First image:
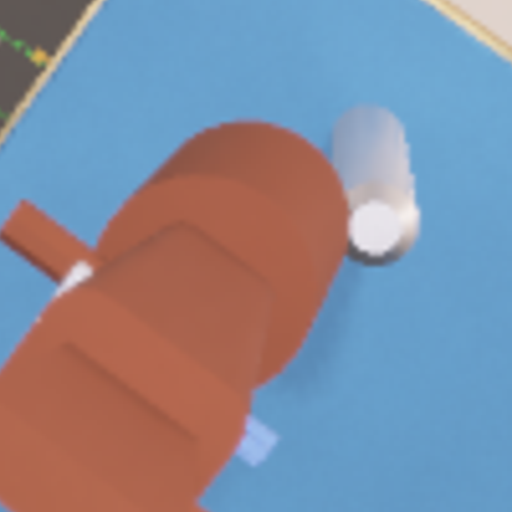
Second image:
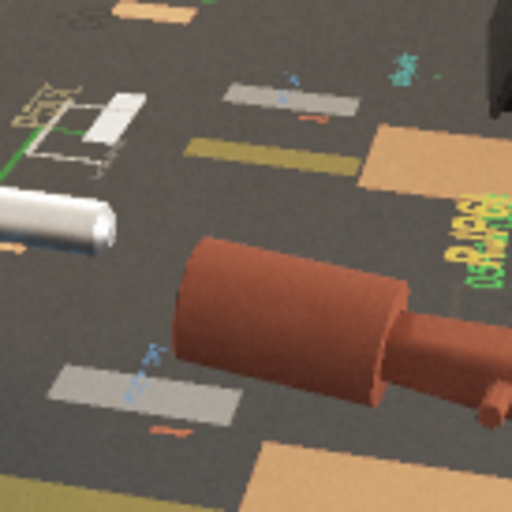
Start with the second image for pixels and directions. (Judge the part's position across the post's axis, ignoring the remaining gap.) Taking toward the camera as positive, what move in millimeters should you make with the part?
-7.6 mm
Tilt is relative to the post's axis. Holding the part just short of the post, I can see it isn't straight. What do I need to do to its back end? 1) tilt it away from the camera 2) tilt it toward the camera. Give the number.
1
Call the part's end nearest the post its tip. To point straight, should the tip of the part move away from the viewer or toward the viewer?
toward
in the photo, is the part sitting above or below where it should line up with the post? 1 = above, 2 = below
2
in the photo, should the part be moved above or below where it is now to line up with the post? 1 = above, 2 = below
1
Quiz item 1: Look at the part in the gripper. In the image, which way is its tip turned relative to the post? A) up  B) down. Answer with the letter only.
A
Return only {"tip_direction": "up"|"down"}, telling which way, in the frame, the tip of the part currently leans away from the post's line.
{"tip_direction": "up"}
